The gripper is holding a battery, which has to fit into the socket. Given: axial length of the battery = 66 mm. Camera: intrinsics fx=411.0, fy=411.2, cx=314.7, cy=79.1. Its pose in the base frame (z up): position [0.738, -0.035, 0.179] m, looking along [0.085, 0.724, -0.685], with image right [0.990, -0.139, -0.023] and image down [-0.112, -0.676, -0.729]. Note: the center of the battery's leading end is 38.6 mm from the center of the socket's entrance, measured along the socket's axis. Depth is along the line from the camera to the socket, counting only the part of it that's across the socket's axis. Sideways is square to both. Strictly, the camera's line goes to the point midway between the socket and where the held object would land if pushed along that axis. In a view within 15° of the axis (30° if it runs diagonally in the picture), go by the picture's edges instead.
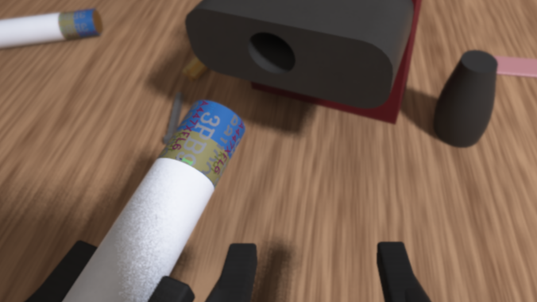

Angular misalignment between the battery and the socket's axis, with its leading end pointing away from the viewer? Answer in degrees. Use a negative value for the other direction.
-3.7
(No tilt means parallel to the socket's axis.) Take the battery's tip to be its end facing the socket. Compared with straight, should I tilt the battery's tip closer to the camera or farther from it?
Farther from the camera.
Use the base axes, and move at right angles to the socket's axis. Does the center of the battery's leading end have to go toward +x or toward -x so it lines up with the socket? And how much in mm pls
0.0 mm
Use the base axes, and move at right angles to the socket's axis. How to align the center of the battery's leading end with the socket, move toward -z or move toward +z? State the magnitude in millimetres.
3.8 mm -z
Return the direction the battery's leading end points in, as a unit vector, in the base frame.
[0.45, 0.89, 0.09]
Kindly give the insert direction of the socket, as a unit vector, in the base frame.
[0.47, 0.88, 0.00]
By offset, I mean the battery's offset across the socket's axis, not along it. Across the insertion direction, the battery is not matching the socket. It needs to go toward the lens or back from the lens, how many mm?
Back from the lens, 3.3 mm.
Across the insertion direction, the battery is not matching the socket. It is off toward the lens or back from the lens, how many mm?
Toward the lens, 3.3 mm.
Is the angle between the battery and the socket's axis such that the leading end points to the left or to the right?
left
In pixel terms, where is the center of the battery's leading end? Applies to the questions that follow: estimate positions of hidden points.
(219, 118)
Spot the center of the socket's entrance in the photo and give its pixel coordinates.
(271, 53)
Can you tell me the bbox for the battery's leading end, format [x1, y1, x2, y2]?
[192, 99, 245, 136]
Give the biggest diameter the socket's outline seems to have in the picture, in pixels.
52
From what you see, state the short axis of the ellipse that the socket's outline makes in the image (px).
35
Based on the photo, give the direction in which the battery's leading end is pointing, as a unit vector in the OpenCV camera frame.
[0.32, -0.72, 0.62]
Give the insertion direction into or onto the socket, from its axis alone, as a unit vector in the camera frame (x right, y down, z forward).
[0.34, -0.65, 0.68]
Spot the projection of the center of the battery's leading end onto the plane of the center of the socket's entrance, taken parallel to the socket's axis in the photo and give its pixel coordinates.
(270, 45)
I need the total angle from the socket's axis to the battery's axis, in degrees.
5.4
